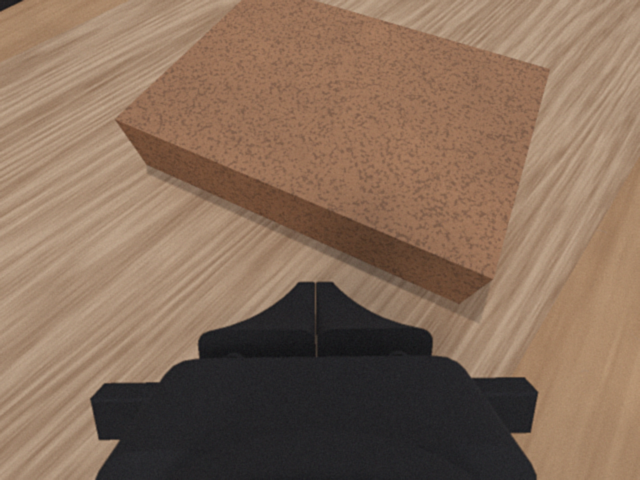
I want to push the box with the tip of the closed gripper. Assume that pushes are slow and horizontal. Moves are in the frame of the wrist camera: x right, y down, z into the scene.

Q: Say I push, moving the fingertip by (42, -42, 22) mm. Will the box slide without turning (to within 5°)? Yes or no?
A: No

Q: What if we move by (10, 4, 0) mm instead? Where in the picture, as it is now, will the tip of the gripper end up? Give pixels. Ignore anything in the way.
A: (342, 310)
